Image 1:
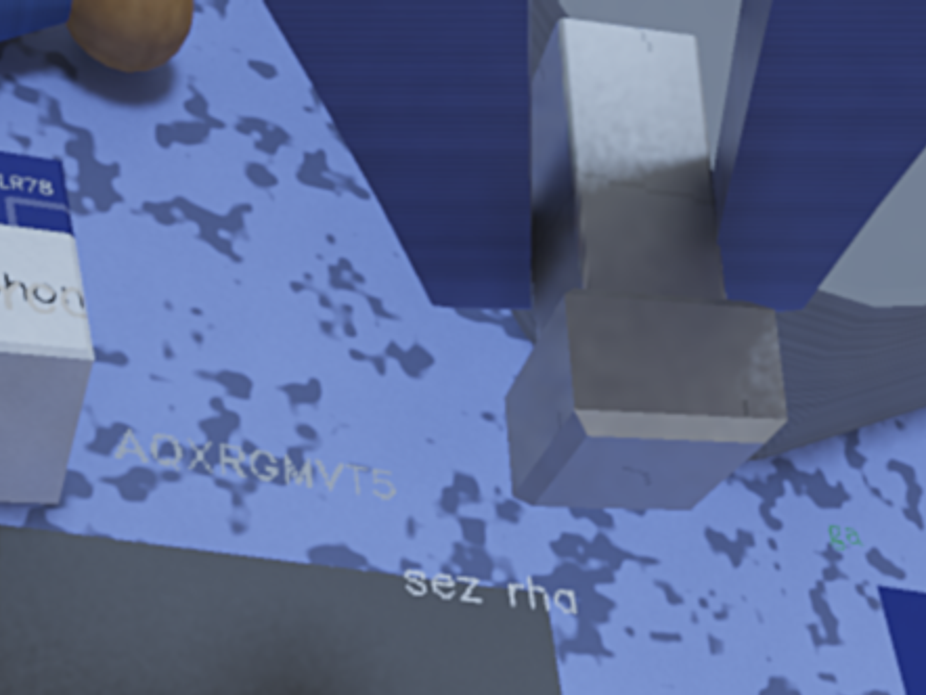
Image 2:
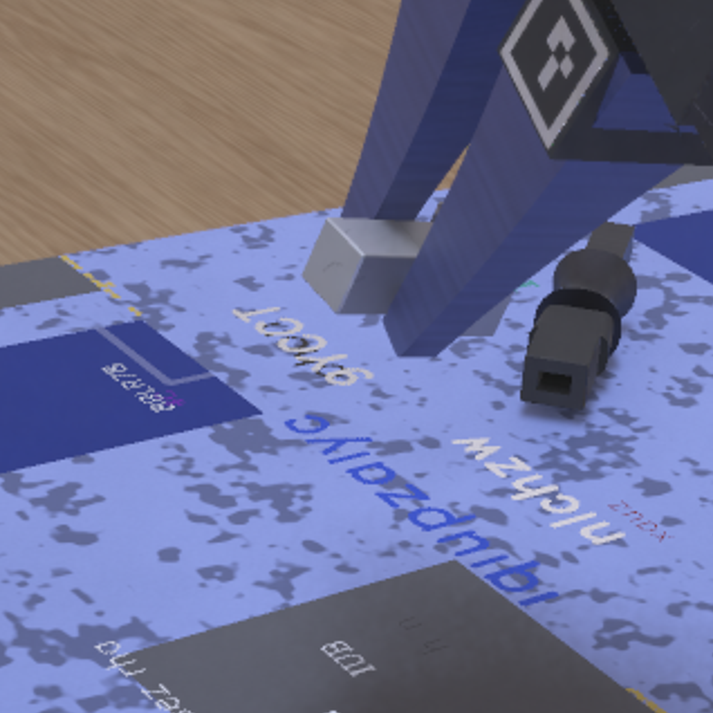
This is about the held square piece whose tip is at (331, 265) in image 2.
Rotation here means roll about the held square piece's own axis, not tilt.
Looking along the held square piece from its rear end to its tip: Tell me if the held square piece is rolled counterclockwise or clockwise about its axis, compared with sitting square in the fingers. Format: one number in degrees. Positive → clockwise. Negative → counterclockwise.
17

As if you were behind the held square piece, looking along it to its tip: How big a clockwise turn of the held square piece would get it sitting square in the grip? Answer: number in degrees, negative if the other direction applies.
-17

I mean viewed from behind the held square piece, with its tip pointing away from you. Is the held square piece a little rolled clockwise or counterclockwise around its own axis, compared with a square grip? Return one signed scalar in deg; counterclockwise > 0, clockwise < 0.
-17

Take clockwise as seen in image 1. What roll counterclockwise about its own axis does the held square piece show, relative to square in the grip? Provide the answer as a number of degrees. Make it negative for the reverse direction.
-17
